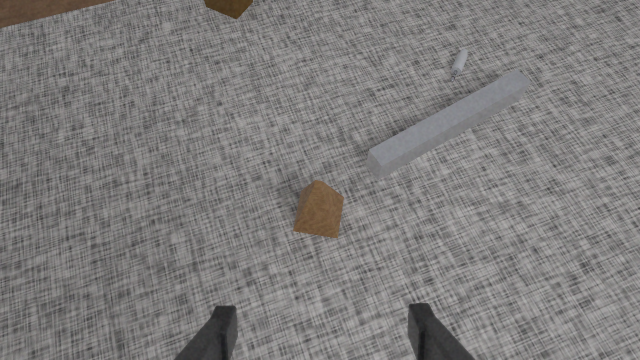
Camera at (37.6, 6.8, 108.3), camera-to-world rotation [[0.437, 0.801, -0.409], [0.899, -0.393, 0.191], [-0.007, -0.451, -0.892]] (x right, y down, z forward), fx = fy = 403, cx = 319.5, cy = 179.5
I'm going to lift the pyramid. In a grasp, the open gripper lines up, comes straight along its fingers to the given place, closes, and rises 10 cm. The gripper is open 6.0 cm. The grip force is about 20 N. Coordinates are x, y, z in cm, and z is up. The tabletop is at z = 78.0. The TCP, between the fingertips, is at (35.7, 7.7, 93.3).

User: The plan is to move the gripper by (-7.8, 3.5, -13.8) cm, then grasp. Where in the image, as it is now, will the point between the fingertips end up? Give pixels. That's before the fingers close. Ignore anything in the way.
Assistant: (319, 227)

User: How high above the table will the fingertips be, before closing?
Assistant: 1.5 cm

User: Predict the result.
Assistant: It slips out as the fingers close.

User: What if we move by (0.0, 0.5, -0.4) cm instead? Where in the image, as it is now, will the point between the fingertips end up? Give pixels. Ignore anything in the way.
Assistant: (334, 315)

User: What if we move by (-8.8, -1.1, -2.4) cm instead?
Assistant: (223, 167)

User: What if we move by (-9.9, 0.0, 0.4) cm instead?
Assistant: (224, 108)

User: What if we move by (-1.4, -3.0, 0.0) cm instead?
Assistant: (227, 321)

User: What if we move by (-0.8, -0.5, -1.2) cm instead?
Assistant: (300, 310)

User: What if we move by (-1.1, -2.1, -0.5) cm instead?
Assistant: (257, 321)
